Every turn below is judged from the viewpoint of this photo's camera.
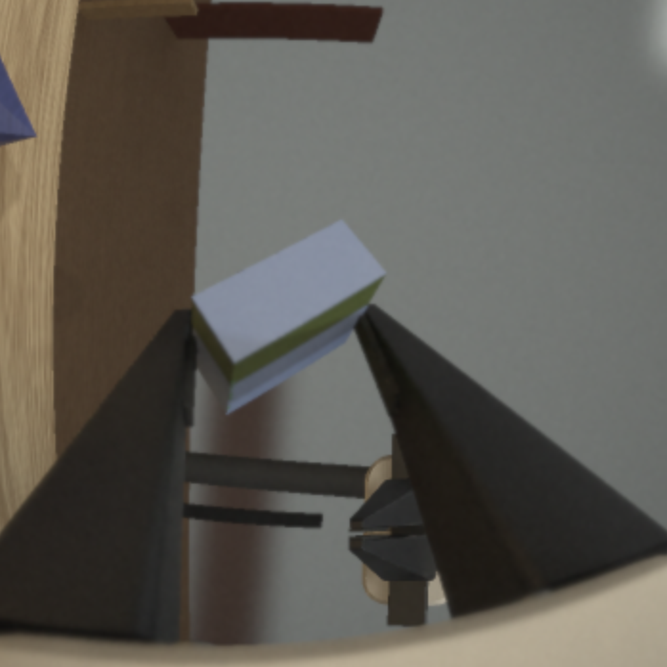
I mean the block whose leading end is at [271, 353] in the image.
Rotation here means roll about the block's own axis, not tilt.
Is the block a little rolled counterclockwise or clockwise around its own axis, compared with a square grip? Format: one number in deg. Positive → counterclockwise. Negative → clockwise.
30
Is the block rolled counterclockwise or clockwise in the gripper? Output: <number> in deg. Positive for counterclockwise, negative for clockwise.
30
